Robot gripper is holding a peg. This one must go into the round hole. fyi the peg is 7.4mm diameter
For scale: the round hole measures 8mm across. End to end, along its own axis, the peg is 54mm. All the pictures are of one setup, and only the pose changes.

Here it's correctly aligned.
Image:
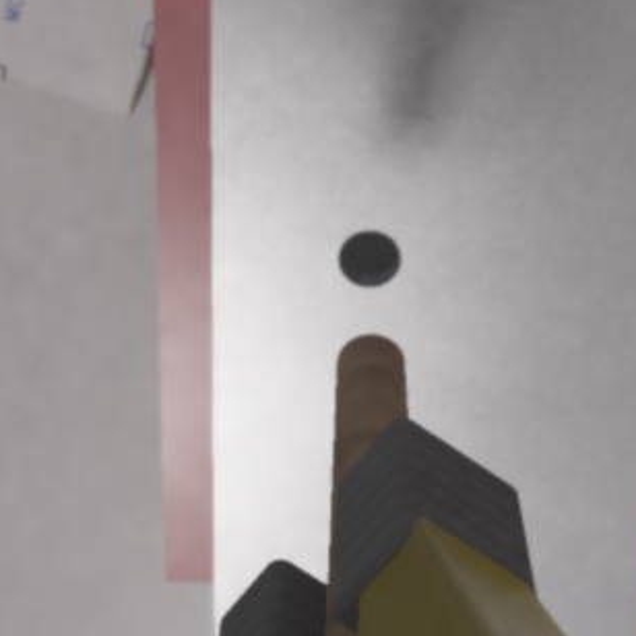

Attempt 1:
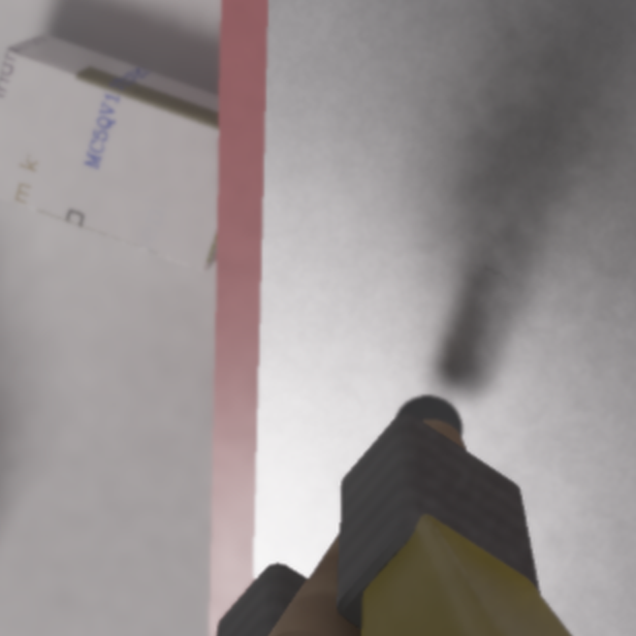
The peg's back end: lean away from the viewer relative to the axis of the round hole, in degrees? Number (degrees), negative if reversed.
-7

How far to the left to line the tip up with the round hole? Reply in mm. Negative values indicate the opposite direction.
1.0

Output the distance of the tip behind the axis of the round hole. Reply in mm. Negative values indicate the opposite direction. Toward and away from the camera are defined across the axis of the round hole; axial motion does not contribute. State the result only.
-1.2

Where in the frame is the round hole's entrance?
x=428, y=427

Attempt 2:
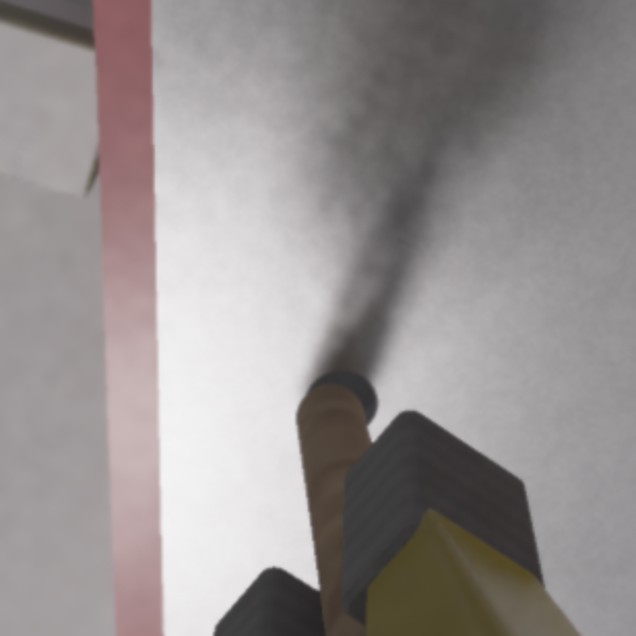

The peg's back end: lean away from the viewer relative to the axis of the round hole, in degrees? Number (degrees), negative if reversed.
-9

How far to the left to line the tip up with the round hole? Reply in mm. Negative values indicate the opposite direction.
-1.3

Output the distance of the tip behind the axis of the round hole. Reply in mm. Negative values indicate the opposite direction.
1.1

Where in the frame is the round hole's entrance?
x=341, y=403

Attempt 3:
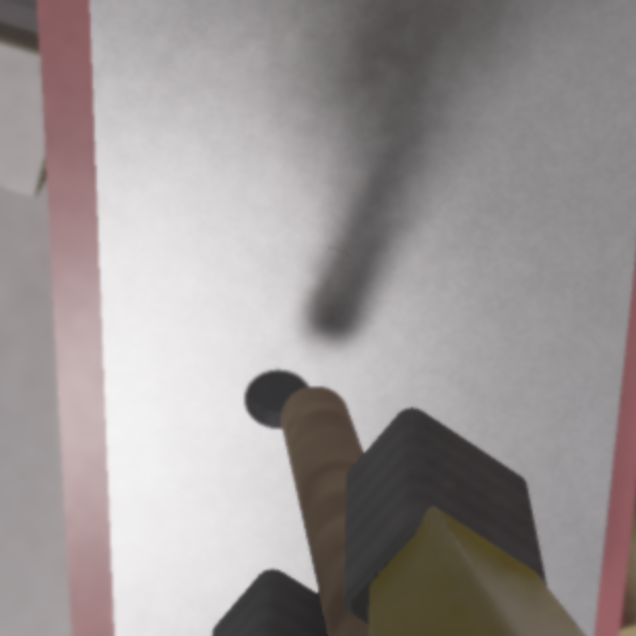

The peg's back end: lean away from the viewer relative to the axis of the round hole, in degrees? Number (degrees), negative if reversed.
-10

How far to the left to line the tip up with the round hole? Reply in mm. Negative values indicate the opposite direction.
4.0

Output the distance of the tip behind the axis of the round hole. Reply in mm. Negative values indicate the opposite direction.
-3.4

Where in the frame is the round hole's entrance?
x=278, y=399

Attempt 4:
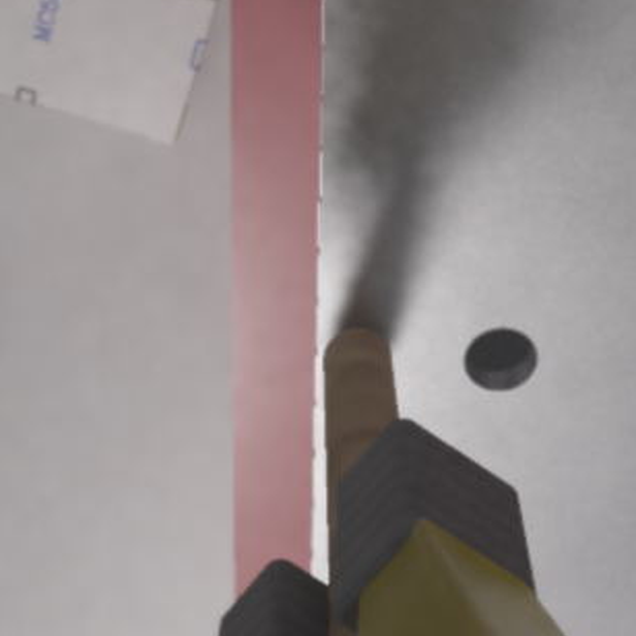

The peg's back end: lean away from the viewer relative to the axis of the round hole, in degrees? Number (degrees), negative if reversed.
-2

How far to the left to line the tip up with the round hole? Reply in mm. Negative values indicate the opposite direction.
-15.0

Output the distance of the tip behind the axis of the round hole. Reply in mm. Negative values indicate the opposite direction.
-2.8

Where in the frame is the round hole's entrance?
x=500, y=359

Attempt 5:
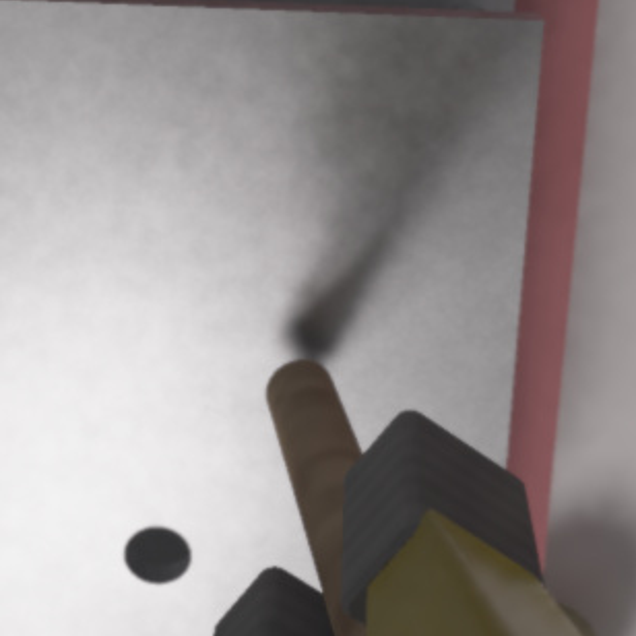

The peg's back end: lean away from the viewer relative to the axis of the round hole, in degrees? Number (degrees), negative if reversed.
-3

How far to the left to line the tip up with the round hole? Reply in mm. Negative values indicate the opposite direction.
12.8

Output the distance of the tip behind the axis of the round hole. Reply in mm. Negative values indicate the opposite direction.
-26.1

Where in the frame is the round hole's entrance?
x=157, y=555

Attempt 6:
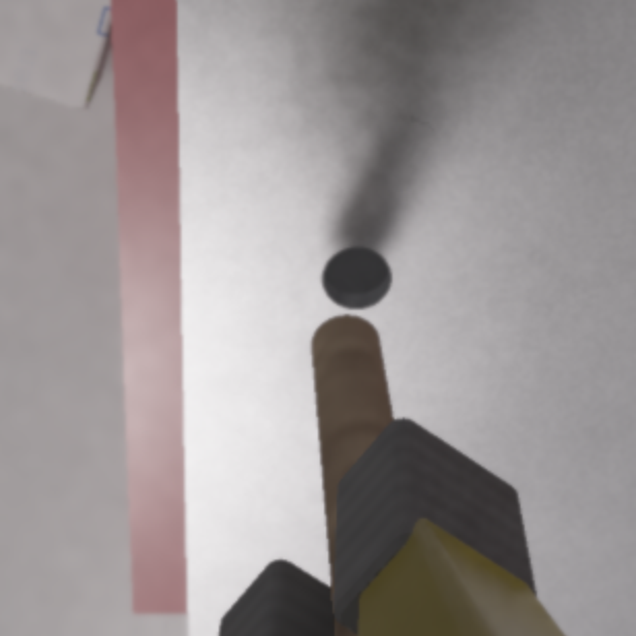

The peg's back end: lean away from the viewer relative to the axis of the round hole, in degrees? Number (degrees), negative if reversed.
3

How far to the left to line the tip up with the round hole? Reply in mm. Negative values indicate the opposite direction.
-1.6

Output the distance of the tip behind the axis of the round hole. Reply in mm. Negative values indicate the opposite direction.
1.9

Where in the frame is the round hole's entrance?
x=356, y=278
